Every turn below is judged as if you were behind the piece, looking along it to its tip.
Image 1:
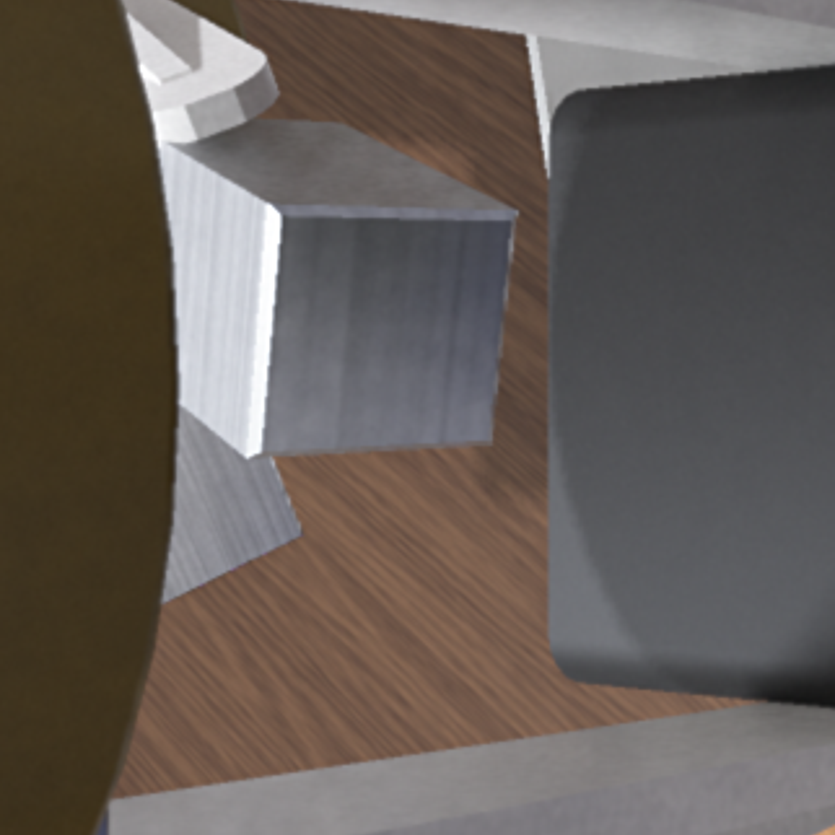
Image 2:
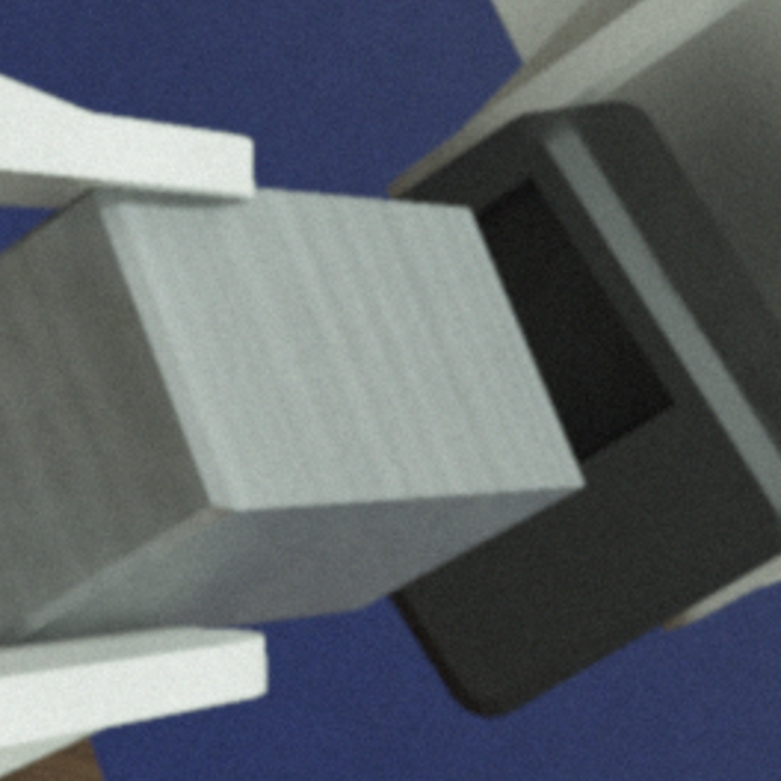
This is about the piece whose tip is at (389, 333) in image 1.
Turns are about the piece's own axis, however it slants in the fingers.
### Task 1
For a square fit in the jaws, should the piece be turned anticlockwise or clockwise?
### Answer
Clockwise
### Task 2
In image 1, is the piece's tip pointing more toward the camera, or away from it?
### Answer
Toward
